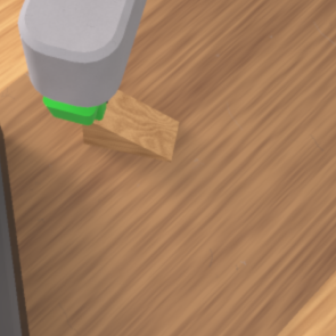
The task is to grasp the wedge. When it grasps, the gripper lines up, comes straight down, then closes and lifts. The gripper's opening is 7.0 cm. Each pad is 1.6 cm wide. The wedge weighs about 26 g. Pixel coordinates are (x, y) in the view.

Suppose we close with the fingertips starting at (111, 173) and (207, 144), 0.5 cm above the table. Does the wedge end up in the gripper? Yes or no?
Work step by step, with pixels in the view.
Way in: clear.
The fingers overlap it by 1.1 cm from their tips.
They meet a corner or a slope.
That's too steep for friction to hold.
Answer: No
